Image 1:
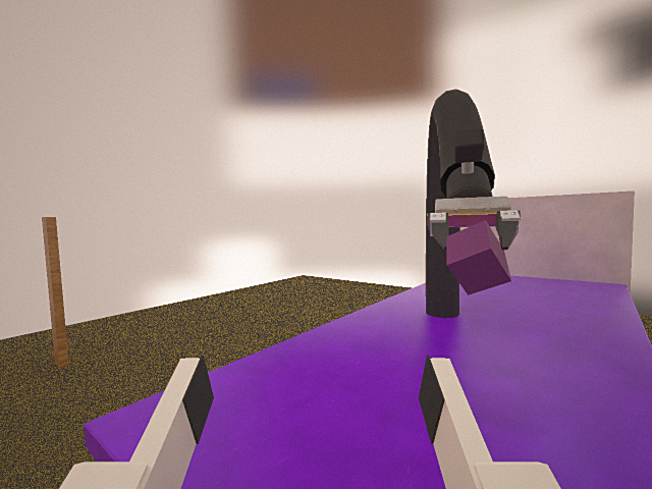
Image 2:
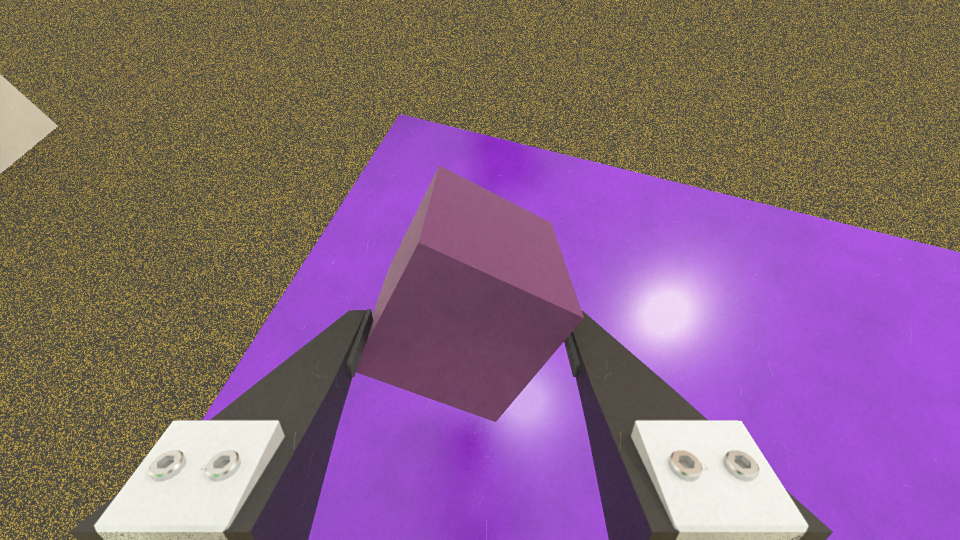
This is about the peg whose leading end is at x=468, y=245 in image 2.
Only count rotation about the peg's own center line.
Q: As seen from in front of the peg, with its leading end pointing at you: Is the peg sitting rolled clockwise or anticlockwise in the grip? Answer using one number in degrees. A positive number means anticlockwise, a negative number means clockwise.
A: 28

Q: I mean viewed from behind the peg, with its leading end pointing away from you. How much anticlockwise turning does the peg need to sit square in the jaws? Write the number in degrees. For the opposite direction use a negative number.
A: 28

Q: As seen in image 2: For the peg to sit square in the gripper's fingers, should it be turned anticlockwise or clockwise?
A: anticlockwise

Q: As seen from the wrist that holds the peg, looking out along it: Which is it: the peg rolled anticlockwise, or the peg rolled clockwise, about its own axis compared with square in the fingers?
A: clockwise
